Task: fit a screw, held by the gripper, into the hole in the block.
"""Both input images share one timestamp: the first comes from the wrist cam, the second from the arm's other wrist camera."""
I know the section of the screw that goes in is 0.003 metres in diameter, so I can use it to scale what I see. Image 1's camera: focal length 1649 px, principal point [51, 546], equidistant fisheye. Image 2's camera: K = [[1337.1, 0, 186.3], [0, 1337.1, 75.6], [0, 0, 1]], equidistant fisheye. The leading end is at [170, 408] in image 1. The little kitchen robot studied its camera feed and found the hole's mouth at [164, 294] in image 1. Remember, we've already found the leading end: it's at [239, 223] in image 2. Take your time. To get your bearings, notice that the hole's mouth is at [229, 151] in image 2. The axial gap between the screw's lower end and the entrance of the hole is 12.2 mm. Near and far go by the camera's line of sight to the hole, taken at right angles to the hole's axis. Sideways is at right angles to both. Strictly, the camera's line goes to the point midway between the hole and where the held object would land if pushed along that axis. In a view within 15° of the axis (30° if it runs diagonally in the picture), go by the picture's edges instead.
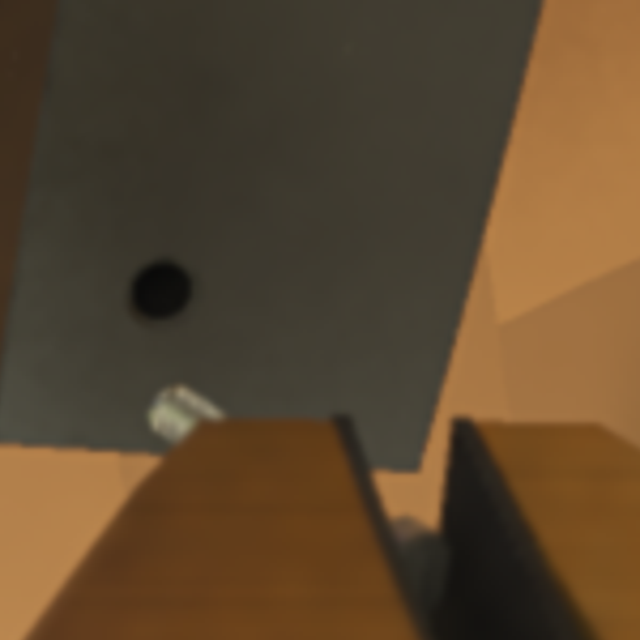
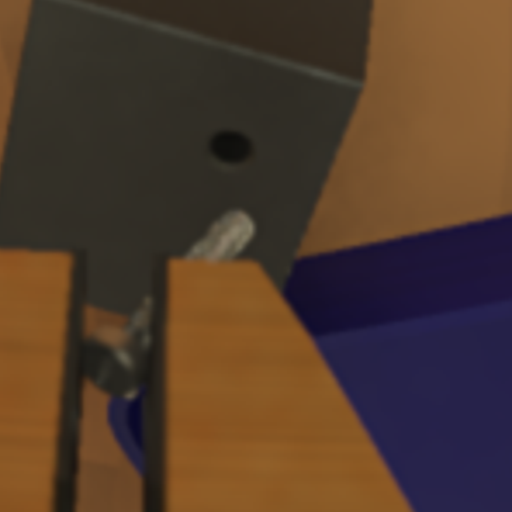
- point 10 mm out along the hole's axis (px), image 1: [203, 357]
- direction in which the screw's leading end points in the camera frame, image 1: [-0.51, -0.47, 0.72]
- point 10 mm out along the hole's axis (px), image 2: [213, 220]
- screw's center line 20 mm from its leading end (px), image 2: [115, 361]
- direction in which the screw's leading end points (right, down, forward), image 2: [0.51, -0.46, 0.73]
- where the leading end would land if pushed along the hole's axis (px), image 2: [257, 138]
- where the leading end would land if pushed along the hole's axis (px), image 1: [125, 326]

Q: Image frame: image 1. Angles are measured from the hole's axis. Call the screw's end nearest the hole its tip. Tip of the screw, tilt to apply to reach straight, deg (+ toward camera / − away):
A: -12°

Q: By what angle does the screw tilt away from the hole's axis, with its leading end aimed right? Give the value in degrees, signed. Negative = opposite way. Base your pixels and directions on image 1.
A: -17

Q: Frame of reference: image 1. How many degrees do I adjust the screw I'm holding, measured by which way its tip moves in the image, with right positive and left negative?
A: 17°

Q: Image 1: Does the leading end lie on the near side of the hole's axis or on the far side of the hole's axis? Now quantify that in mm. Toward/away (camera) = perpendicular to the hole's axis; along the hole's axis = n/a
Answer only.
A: far side, 0.6 mm

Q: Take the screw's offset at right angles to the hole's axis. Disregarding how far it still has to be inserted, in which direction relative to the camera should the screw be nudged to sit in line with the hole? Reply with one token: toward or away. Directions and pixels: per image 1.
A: toward

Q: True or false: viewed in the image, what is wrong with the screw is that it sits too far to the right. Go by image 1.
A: False

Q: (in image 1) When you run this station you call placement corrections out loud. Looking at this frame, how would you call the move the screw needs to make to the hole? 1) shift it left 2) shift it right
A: 2
